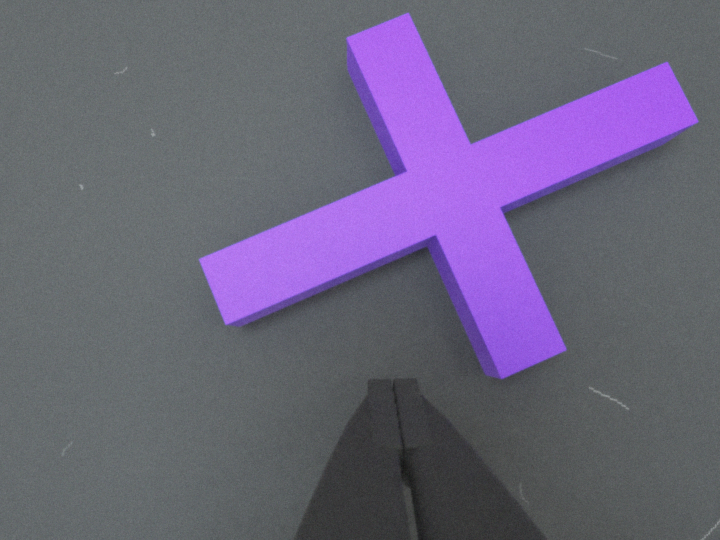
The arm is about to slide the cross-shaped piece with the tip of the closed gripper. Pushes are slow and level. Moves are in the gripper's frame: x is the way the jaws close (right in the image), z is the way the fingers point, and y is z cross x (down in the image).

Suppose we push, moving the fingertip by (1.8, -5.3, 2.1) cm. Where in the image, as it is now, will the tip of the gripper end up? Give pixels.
(450, 183)

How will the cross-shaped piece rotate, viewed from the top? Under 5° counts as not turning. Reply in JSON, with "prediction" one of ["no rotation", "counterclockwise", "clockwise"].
{"prediction": "no rotation"}
